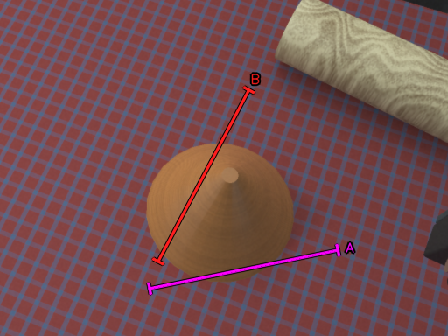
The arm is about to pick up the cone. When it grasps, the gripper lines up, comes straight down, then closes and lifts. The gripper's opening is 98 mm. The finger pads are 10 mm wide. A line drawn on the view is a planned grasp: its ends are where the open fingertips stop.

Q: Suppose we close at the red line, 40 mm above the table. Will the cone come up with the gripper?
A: No.
